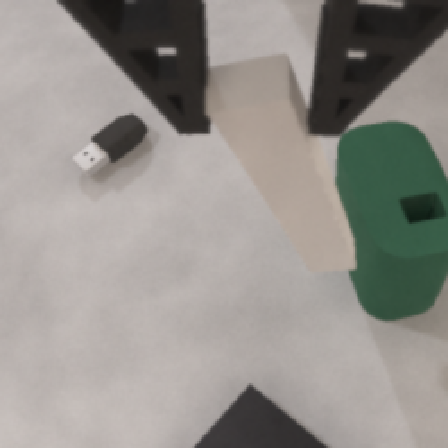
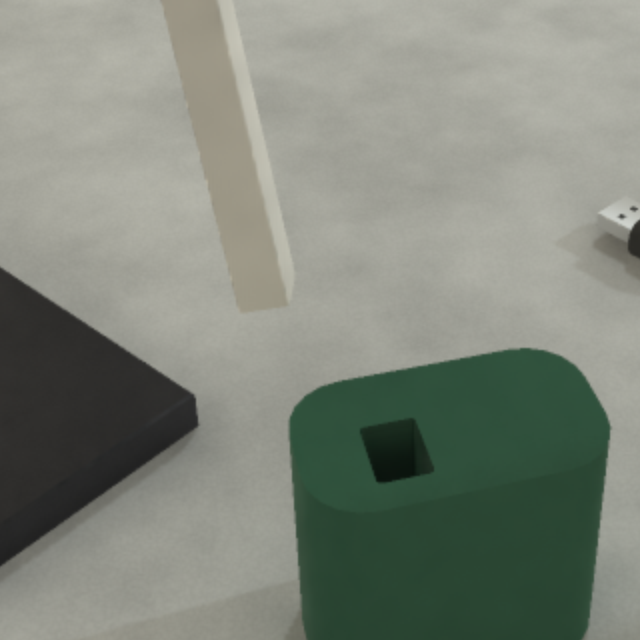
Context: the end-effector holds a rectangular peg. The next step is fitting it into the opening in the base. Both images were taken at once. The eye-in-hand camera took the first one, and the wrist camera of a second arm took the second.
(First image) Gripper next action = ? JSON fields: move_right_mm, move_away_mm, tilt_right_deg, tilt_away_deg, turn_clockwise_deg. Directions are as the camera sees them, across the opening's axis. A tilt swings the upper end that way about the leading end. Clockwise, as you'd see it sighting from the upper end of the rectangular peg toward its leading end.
{"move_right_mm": 22.4, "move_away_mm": 28.5, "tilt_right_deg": 8, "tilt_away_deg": 12, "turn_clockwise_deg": -14}
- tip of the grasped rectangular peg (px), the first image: (331, 255)
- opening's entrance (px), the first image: (422, 207)
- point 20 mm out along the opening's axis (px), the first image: (434, 167)
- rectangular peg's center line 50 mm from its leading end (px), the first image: (290, 168)
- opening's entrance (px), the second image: (396, 449)
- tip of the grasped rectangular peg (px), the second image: (267, 293)
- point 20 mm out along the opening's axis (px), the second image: (395, 354)
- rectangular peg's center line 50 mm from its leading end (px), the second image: (202, 19)
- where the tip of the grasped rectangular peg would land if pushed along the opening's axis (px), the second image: (271, 337)
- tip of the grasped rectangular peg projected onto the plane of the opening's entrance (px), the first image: (330, 272)
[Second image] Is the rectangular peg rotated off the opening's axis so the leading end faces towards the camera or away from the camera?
towards
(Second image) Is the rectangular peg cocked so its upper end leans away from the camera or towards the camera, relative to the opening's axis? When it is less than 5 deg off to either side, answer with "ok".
away
